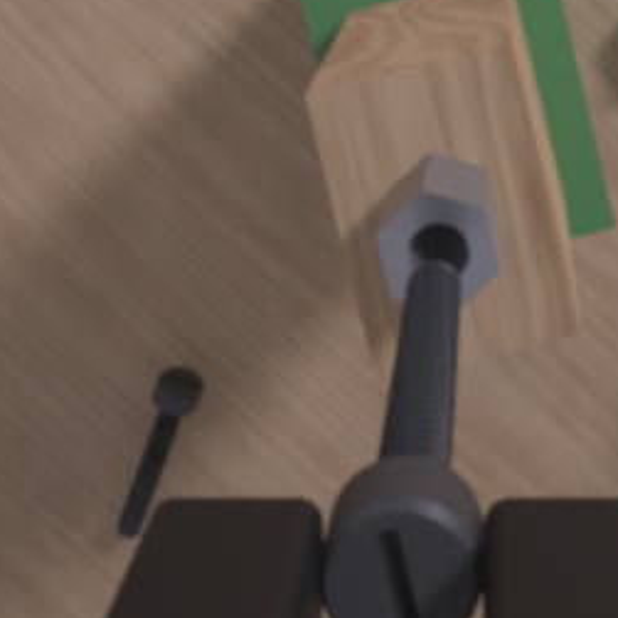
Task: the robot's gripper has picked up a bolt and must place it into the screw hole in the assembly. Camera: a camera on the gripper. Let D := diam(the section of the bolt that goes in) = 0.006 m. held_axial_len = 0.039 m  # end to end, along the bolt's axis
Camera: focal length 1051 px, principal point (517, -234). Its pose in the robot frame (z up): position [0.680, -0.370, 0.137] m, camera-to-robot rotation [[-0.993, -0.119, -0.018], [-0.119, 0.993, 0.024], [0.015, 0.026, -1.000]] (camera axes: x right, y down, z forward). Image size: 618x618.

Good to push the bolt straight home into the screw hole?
Yes. It's lined up and straight, so guide it straight in.
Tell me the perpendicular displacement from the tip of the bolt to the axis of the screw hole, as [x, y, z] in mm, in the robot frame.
[0.0, -0.4, 0.0]
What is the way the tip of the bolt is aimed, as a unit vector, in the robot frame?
[0.00, 0.00, -1.00]
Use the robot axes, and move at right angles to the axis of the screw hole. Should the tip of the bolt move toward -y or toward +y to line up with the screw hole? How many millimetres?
-y, 0.4 mm
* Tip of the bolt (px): (434, 286)
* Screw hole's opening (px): (438, 253)
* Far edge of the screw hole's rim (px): (434, 284)
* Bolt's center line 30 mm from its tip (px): (411, 491)
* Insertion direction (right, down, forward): [-0.02, -0.03, 1.00]
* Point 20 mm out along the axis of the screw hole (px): (425, 359)
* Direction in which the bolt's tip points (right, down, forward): [-0.02, -0.03, 1.00]
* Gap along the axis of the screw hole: 6.4 mm
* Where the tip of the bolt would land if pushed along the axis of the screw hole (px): (438, 256)
